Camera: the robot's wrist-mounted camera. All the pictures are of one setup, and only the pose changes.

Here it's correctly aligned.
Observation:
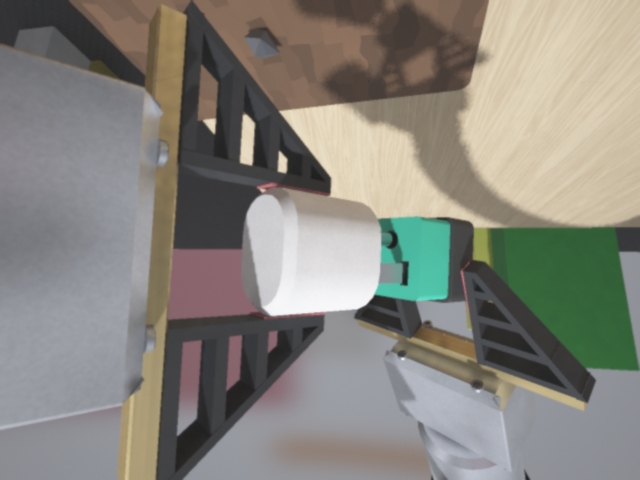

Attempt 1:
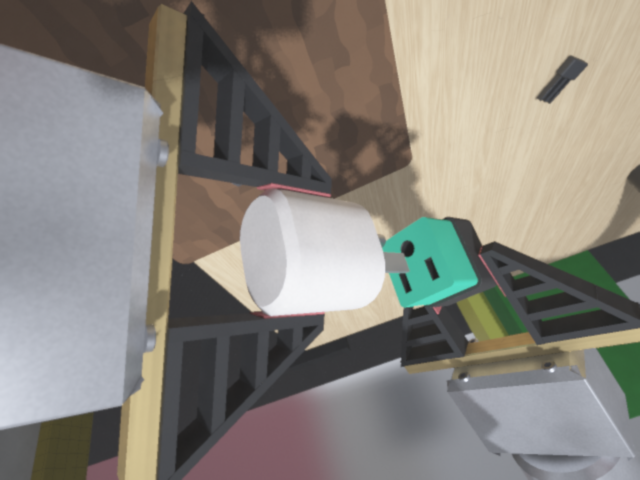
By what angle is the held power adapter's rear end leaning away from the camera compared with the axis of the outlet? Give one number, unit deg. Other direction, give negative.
+1
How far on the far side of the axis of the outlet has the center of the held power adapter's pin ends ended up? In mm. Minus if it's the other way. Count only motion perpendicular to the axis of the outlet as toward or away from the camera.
-1
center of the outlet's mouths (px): [413, 262]
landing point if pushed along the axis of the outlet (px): [416, 257]

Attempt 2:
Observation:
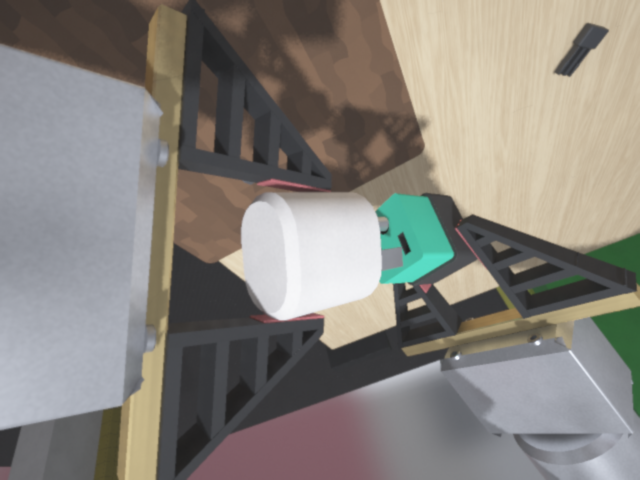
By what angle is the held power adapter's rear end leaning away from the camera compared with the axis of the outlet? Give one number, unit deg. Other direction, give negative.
-7
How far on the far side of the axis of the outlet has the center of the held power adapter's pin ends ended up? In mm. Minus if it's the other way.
-9
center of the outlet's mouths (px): [388, 239]
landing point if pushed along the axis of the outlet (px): [405, 241]

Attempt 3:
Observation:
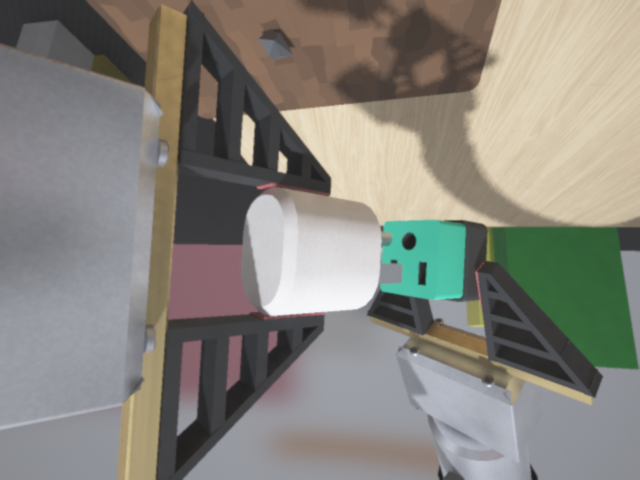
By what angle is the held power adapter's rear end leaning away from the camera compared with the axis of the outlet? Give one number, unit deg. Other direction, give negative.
0
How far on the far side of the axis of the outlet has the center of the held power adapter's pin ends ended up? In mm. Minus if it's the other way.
0
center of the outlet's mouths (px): [408, 257]
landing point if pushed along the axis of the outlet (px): [408, 257]

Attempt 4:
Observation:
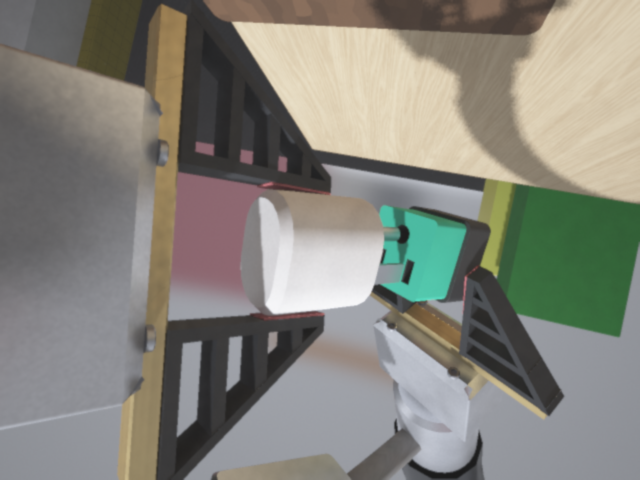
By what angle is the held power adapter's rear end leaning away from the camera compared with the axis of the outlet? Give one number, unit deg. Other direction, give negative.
+3
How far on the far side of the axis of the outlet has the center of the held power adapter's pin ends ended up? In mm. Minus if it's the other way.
0
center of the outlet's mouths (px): [397, 251]
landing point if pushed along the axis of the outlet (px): [396, 251]

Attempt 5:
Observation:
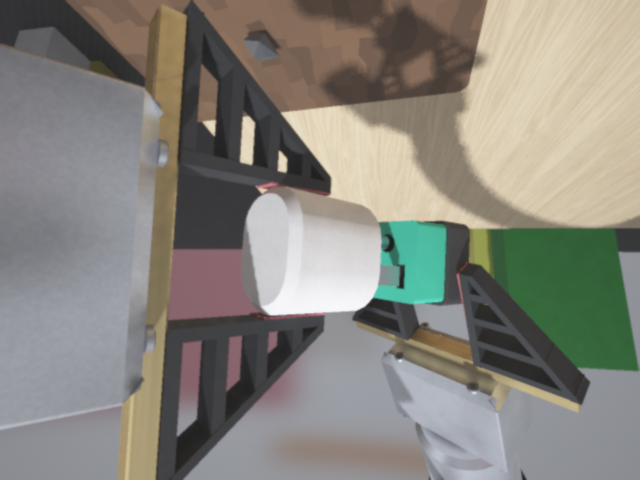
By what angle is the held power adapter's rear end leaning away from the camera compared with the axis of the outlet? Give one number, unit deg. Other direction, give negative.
-3
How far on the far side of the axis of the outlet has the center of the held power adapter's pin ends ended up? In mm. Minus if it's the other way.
0
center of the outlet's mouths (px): [386, 260]
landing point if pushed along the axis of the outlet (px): [387, 260]

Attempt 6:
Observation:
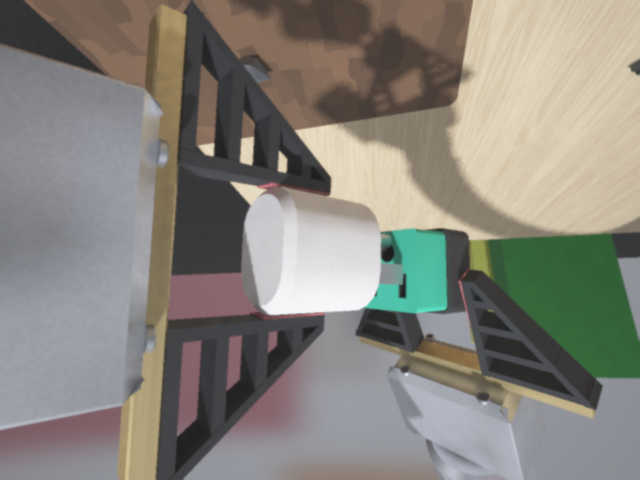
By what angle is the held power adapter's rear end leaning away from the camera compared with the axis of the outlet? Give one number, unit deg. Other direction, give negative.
0
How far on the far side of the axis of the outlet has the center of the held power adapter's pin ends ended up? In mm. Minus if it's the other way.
-1
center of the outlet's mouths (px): [387, 270]
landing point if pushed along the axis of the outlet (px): [389, 258]

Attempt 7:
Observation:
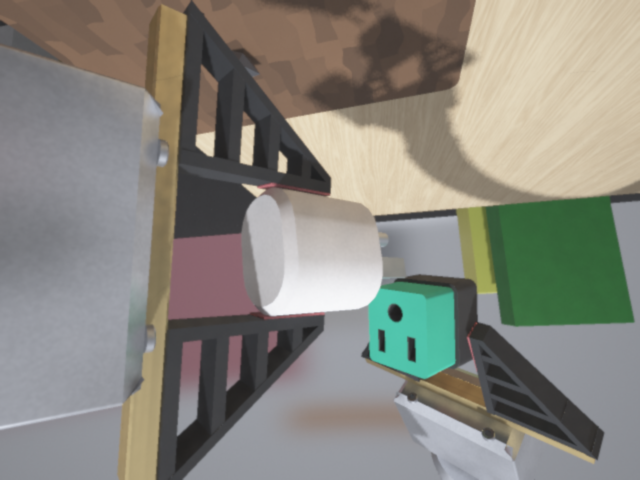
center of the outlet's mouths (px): [395, 330]
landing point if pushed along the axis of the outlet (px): [389, 256]
